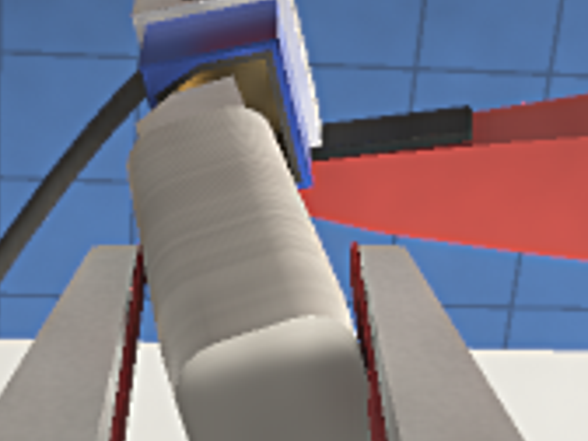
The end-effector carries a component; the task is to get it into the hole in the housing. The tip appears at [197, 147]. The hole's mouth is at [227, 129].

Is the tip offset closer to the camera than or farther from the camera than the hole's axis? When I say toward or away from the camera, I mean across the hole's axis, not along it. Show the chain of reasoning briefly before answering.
Tip at [197, 147], hole at [227, 129]
Gap along the axis ≈ 1.9 mm
Pushed straight in, it lands at [198, 139]
Its miss has a component of 12.0 px farther from the camera
Scale that way ≈ 7.82 px/mm
Offset = 12.0 / 7.82 = 1.5 mm
So: Farther
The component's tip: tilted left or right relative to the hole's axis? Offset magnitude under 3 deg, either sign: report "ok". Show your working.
Tip at [197, 147]
30 mm back along its center line: [244, 299]
If it were straight, that would be at [185, 301]
The difference has a component of 58.8 px right
At about 10.95 px/mm, that's 58.8 / 10.95 = 5.4 mm
Its rear end leans asin(5.4 / 30) = 10° that way, so its tip points left
So: Left
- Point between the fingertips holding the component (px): [248, 259]
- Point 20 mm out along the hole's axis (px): [223, 220]
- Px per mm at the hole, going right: 8.7
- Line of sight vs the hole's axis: 27 deg
